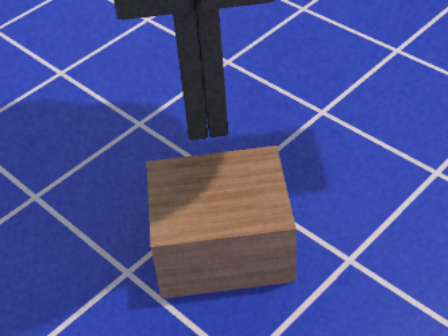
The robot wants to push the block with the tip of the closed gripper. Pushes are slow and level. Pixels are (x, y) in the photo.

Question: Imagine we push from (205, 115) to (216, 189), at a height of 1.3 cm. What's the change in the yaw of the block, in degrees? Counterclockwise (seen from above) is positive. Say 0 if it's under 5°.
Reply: 0

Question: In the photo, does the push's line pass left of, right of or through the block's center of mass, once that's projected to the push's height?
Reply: Through it

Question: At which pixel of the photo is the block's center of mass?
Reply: (220, 220)

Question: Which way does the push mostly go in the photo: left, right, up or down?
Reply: down
